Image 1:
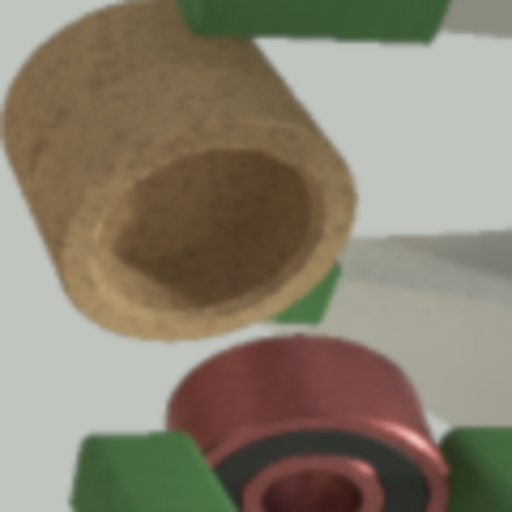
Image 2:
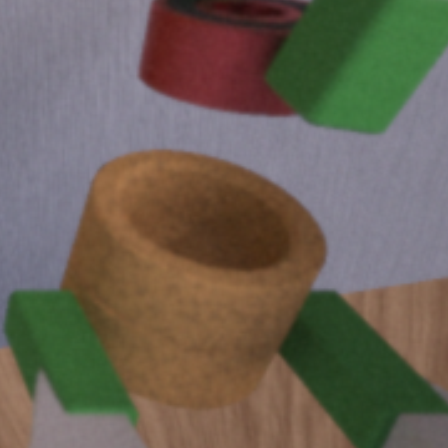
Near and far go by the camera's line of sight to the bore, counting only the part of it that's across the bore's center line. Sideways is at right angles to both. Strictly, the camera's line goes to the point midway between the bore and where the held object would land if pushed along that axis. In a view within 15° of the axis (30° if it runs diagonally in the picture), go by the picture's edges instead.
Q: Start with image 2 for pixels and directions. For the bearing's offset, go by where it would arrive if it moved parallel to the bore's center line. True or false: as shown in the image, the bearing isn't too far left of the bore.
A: False
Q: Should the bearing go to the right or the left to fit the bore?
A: It should go to the right.
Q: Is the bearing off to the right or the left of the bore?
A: It's off to the left.
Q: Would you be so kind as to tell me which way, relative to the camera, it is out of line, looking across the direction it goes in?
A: Toward the camera
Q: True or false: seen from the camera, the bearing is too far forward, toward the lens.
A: True
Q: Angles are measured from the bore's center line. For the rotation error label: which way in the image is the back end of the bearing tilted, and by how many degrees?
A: Left, 7°
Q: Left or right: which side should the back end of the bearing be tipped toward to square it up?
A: Right
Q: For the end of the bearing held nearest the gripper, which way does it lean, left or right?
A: left
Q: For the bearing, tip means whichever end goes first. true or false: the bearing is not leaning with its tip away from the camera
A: true
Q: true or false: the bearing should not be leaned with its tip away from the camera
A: false
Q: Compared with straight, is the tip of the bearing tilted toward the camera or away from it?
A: The tip is tilted 9° toward the camera.
